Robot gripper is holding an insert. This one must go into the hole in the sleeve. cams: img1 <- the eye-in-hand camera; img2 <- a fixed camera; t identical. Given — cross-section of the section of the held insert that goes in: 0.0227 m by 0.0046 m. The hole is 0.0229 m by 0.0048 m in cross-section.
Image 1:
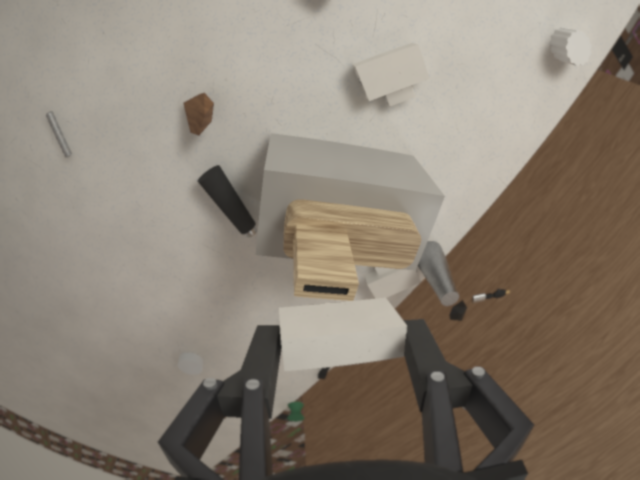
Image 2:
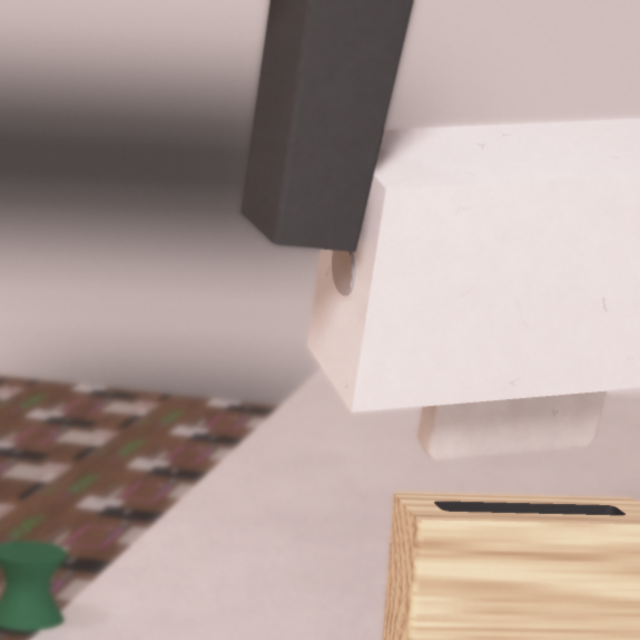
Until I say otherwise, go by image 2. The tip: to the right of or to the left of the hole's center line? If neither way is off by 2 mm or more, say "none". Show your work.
Tip at (505, 443), hole at (529, 508)
Gap along the axis ≈ 6.8 mm
Pushed straight in, it lands at (500, 497)
Its miss has a component of 29.8 px to the left
Scale that way ≈ 8.4 px/mm
Offset = 29.8 / 8.4 = 3.5 mm
So: Left

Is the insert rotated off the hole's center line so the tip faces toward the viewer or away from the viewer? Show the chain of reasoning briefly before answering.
If it were straight, the insert would be seen about 78° from end-on
It's seen about 58° from end-on
Its tail end leans 78 - 58 = 20° toward the viewer, so its tip points away from the viewer
So: Away

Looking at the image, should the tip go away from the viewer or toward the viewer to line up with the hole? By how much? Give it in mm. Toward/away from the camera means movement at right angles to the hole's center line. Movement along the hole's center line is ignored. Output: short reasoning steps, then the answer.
Image 2: tip at (505, 443), hole at (529, 508)
Image 1: tip at (329, 306), hole at (326, 289)
Let g be the gap along the axis, d the offset away from image 2's camera, and s the offset to the right in image 2
s ≈ -3.5 mm
In image 2 it looks 7.6 mm out along the axis: 0.97 g + 0.25 d = 7.6
In image 1 it looks 0.7 mm across the axis (right is positive): -0.57 d - 0.82 s = 0.7
Solving: g = 6.9 mm, d = 3.8 mm
So: Toward, 3.8 mm

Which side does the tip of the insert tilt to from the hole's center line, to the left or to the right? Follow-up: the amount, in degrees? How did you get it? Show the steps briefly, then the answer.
Tip at (505, 443)
30 mm back along its center line: (550, 224)
If it were straight, that would be at (527, 199)
The difference has a component of 25.7 px to the right
At about 8.74 px/mm, that's 25.7 / 8.74 = 2.9 mm
Its tail end leans asin(2.9 / 30) = 6° that way, so its tip points to the left
So: Left, 6°

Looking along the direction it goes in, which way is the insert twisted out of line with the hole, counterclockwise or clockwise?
It's twisted 10° counterclockwise out of line.

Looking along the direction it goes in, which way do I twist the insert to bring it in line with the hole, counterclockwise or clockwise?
Twist it 10° clockwise.
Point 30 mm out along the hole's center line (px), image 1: (331, 336)
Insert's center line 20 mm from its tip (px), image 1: (337, 326)
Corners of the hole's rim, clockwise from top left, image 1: (304, 284), (349, 288), (347, 295), (302, 291)
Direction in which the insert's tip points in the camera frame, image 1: [-0.14, -0.26, 0.96]
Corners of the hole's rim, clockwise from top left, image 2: (431, 500), (614, 505), (628, 515), (442, 511)
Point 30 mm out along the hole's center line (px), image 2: (552, 262)
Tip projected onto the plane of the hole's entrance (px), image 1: (328, 297)

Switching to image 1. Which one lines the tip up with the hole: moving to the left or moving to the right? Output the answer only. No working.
Left

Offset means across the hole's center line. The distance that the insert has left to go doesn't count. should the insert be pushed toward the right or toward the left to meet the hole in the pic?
toward the left

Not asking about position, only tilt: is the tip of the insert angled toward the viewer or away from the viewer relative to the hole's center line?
Away

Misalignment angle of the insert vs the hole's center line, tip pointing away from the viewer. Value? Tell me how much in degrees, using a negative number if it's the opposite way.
19
